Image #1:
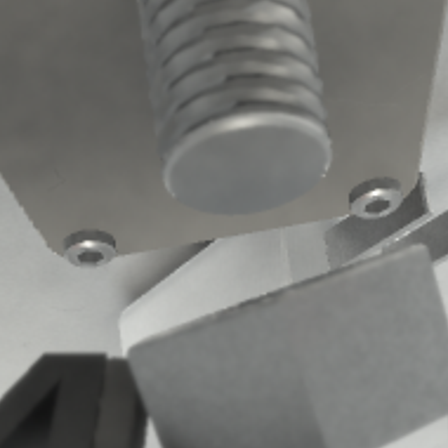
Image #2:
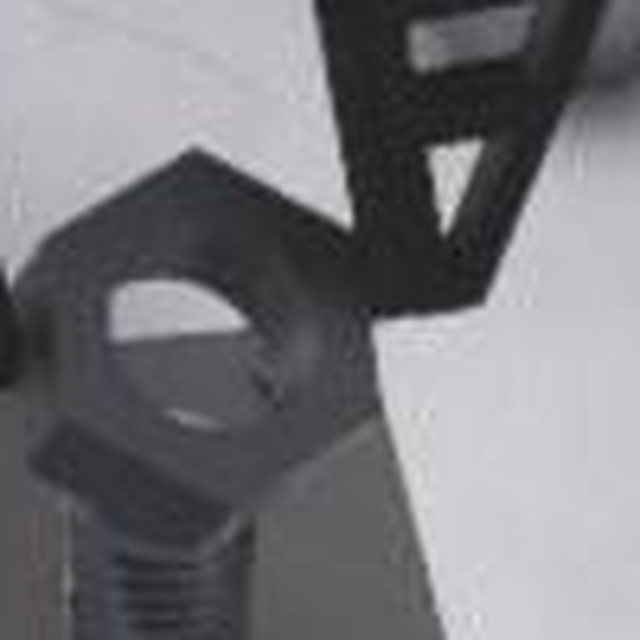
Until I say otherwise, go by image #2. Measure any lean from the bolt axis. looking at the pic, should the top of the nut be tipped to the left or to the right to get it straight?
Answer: left

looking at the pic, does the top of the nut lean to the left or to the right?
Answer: right

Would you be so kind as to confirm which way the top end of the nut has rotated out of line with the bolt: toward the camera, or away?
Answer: Toward

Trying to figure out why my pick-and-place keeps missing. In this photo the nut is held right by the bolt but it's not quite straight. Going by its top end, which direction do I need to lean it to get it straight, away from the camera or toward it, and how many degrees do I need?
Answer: Away from the camera, 23°
